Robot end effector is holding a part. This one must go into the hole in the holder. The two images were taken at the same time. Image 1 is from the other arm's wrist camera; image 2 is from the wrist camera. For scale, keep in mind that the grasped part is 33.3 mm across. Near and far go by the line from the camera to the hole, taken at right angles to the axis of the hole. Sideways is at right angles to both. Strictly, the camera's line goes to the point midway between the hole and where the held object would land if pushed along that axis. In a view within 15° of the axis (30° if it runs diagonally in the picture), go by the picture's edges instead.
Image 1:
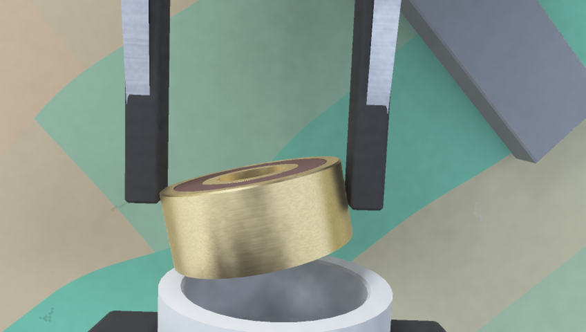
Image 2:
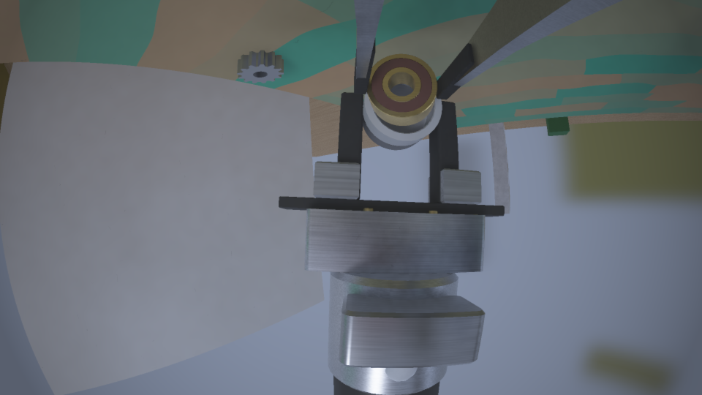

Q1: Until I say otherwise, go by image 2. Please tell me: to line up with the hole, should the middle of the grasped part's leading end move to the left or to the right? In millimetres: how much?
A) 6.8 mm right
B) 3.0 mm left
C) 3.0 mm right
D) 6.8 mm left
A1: C
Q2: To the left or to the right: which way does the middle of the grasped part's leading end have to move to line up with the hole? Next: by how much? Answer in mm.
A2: Right, 3.0 mm
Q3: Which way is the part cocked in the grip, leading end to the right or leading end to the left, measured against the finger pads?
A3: Right
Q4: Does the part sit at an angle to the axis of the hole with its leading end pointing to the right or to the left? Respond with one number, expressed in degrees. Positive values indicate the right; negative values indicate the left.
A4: +11
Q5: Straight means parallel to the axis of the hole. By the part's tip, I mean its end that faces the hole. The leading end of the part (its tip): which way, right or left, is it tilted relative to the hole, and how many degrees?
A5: Right, 11°
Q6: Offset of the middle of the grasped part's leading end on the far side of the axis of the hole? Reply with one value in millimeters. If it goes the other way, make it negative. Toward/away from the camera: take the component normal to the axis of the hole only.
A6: +0.2
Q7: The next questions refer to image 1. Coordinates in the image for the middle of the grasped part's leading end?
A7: (264, 245)
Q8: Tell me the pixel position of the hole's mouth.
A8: (276, 282)
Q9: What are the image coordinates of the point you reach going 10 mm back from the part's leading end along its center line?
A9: (254, 193)
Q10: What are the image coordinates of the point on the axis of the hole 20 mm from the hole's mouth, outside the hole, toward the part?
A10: (280, 175)
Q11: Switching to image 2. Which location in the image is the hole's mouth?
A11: (404, 102)
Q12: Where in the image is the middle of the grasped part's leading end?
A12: (402, 94)
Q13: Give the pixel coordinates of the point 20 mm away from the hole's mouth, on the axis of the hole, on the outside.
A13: (413, 88)
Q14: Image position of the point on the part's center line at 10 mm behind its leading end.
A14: (401, 87)
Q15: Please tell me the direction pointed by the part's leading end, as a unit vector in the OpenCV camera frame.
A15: [0.19, 0.01, 0.98]
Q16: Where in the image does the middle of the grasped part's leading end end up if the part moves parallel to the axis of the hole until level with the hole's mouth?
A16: (399, 99)
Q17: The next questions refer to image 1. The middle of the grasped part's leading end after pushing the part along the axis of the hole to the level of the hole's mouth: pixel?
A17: (262, 279)
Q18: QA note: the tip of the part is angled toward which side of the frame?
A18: Right
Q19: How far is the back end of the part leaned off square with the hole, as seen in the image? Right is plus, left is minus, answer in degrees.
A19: -12°
